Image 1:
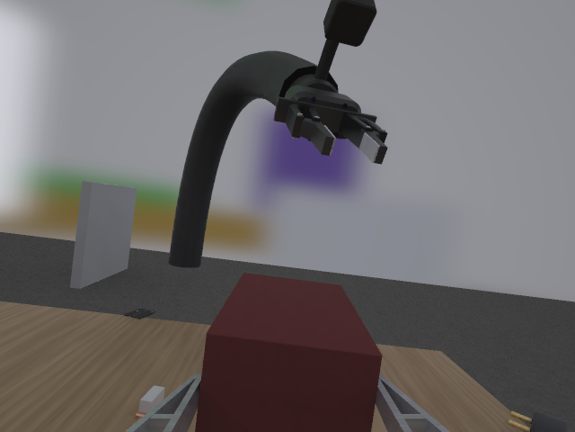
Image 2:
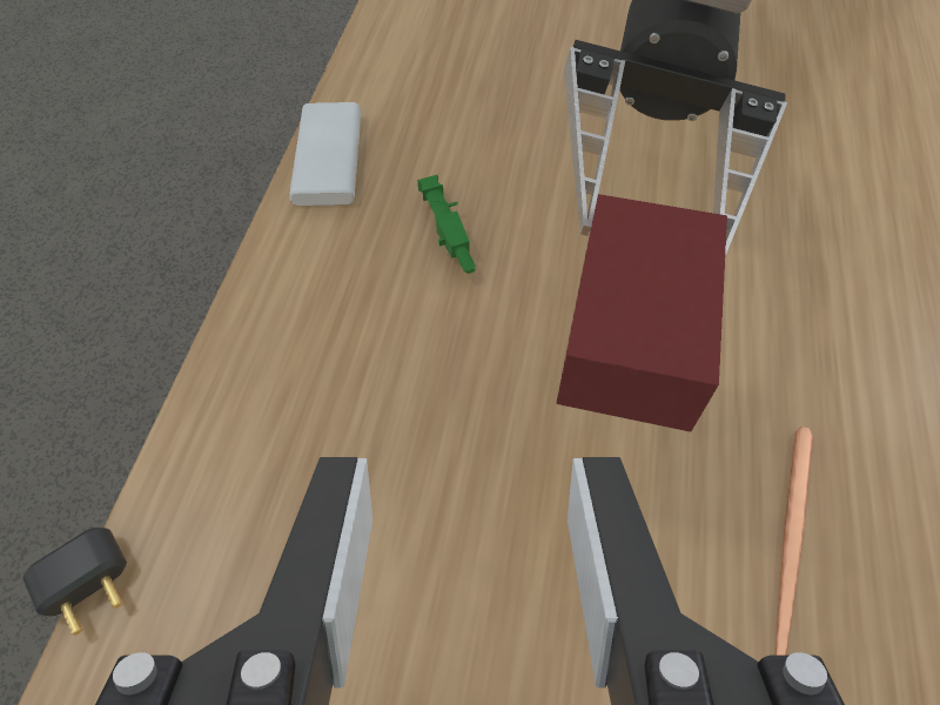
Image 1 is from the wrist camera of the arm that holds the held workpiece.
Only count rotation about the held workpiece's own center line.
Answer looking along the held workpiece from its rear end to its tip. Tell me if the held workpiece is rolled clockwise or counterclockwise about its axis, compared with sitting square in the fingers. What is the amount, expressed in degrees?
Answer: 7 deg clockwise
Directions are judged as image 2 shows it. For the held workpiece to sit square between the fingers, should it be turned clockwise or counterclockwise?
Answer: Clockwise
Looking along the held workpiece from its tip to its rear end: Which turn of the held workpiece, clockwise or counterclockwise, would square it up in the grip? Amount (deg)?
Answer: 7 deg clockwise
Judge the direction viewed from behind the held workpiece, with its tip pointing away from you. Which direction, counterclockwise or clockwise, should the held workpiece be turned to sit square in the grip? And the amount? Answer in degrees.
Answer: 7 deg counterclockwise
